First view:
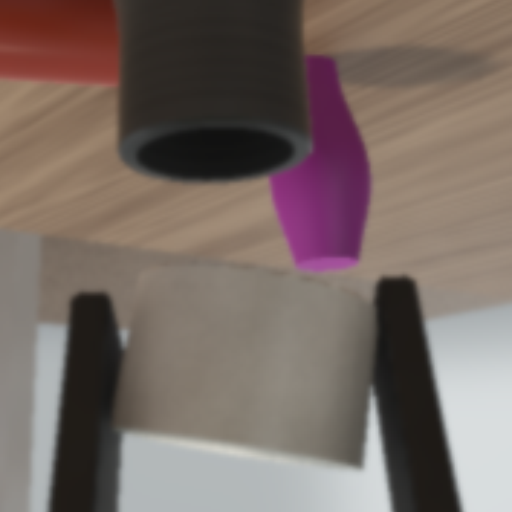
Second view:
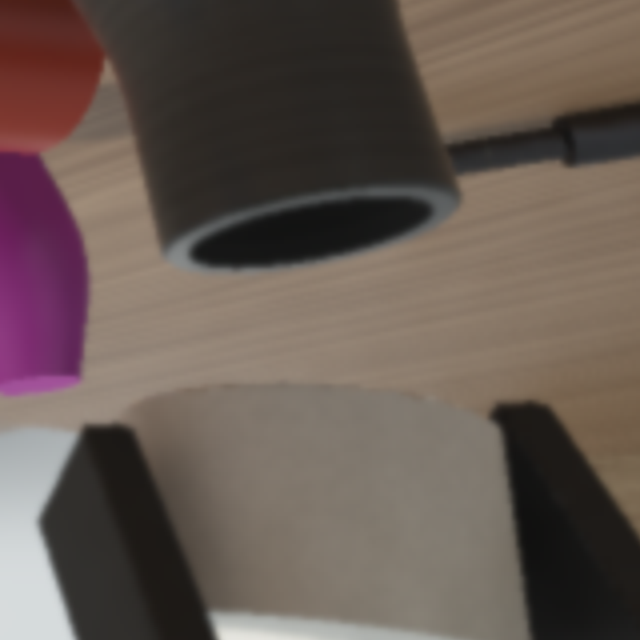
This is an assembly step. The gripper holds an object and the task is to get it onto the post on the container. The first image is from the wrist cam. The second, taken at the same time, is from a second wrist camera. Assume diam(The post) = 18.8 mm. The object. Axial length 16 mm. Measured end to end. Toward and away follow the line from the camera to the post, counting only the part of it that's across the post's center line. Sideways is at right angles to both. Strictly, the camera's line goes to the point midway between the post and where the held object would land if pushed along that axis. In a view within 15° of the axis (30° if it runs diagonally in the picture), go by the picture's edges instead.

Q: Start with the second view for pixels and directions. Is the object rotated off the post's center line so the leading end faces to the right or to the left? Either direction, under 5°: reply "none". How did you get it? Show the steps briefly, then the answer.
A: Leading end at (297, 427)
10 mm back along its center line: (307, 562)
If it were straight, that would be at (333, 564)
The difference has a component of 25.4 px to the left
At about 15.31 px/mm, that's 25.4 / 15.31 = 1.7 mm
Its back end leans asin(1.7 / 10) = 10° that way, so its leading end points to the right
Answer: Right

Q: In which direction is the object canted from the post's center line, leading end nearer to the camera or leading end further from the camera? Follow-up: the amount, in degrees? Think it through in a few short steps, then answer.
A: If it were straight, the object would be seen about 82° from end-on
It's seen about 76° from end-on
Its back end leans 82 - 76 = 6° nearer to the camera, so its leading end points further from the camera
Answer: 6° further

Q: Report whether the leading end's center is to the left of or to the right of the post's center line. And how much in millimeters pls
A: 3.9 mm left

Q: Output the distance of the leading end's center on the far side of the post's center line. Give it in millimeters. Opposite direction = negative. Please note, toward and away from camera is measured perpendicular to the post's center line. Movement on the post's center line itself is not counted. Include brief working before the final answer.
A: The second view: leading end at (297, 427), post at (306, 235)
The first view: leading end at (258, 294), post at (215, 155)
Let g be the gap along the axis, d the offset away from the second view's camera, and s the offset to the right in the second view
s ≈ -3.9 mm
In the second view it looks 14.2 mm out along the axis: 0.97 g + 0.26 d + 0.01 s = 14.2
In the first view it looks 4.0 mm across the axis (right is positive): 0.53 d + 0.85 s = 4.0
Solving: g = 11.0 mm, d = 13.8 mm
Answer: +13.8
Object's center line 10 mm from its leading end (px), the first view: (244, 392)
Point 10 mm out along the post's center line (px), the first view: (219, 258)
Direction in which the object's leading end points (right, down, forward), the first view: [0.15, -0.91, 0.40]
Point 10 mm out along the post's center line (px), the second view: (347, 376)
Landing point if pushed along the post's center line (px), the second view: (260, 289)
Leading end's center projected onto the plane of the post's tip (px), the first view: (253, 195)

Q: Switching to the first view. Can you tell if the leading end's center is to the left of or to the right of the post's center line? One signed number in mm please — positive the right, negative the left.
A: +3.7

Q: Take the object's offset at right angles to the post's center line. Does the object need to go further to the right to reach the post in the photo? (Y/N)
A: N

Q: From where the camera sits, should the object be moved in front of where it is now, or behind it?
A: in front
